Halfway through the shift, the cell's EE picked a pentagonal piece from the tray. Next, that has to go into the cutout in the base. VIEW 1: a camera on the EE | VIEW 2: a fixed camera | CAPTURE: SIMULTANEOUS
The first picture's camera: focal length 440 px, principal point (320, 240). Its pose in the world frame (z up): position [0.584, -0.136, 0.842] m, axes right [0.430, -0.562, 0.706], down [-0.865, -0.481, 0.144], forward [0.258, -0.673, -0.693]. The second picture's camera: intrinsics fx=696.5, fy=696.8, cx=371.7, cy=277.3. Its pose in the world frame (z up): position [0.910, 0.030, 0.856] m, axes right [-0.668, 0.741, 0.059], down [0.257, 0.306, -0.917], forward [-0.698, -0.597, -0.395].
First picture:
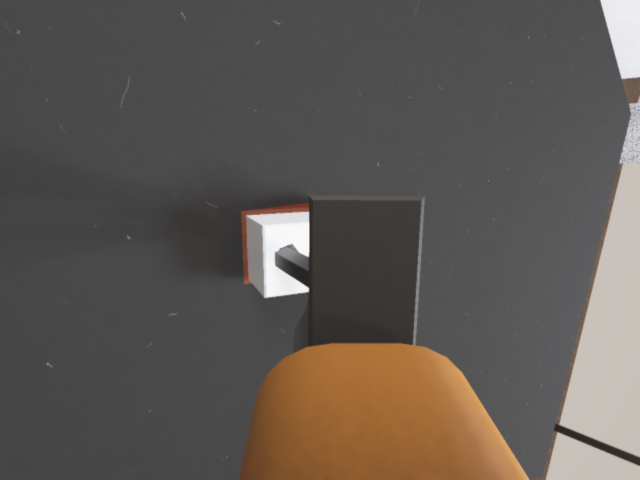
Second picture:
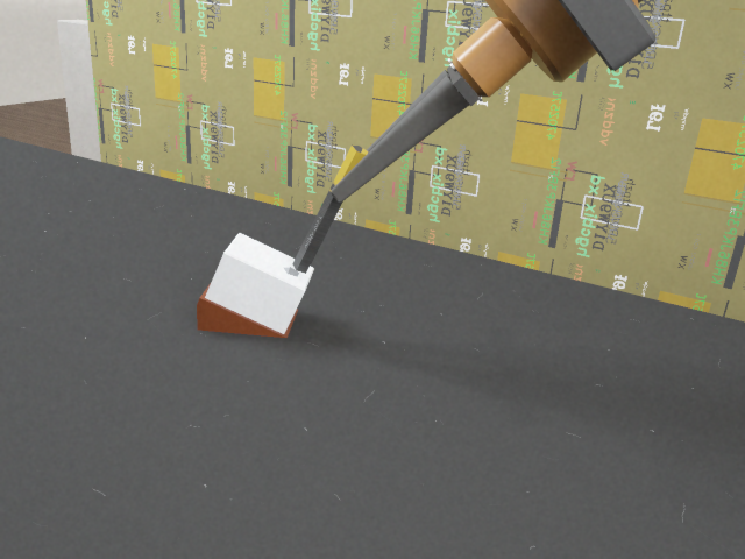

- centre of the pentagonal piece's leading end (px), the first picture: (283, 258)
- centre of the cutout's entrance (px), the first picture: (288, 254)
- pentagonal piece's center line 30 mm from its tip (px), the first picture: (304, 269)
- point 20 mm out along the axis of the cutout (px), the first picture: (302, 264)
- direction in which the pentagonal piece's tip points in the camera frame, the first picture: [-0.37, -0.12, 0.92]
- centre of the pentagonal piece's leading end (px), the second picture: (300, 268)
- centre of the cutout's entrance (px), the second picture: (291, 271)
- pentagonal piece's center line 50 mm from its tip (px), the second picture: (332, 204)
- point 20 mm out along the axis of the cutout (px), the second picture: (303, 245)
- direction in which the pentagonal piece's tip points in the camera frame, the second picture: [-0.44, 0.78, 0.44]
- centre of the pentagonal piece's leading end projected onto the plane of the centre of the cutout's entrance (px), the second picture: (297, 274)
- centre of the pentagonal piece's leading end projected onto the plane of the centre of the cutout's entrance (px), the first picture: (280, 255)
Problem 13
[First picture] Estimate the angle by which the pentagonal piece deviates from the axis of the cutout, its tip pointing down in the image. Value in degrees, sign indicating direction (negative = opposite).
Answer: 3.9
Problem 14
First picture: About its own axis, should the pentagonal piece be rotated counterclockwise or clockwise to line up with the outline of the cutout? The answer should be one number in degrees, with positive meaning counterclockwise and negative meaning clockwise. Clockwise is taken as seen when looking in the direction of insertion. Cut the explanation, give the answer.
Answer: 0.0
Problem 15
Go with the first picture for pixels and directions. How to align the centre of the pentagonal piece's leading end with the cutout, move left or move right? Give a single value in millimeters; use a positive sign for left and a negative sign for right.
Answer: -4.2
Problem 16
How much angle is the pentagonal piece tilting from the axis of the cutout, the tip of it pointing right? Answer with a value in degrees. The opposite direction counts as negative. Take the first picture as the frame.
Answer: 1.0
